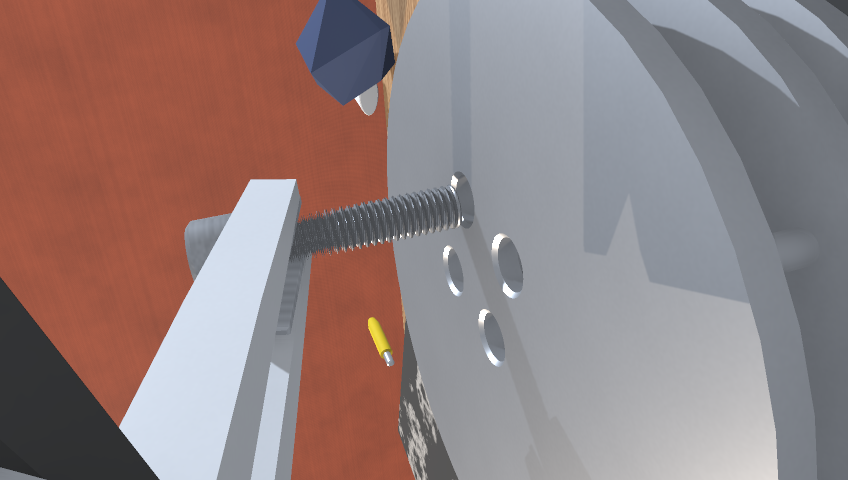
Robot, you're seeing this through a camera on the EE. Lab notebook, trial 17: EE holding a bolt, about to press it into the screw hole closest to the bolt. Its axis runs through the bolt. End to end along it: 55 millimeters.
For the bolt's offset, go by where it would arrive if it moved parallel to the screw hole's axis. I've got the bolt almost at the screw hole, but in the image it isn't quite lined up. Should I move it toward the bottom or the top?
top
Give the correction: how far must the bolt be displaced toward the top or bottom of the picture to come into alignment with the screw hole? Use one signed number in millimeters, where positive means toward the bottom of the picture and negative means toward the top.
-1.0 mm
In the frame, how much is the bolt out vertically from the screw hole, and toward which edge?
1.0 mm, toward the bottom edge
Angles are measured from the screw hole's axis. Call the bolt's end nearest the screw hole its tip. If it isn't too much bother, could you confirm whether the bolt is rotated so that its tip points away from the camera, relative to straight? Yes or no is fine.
No
